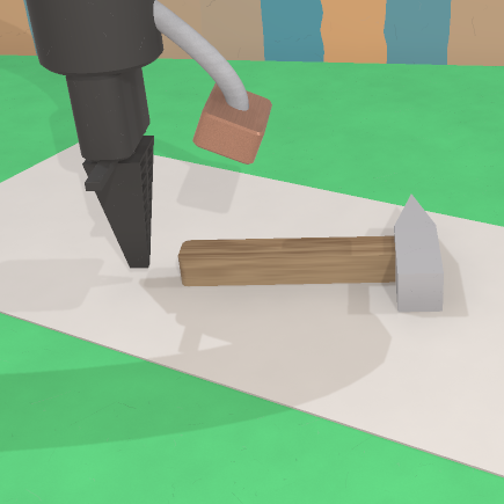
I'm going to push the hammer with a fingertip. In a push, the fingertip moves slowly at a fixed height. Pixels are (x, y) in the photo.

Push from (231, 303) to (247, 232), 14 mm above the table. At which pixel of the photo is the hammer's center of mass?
(406, 257)

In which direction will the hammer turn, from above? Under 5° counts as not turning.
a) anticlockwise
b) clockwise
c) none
b
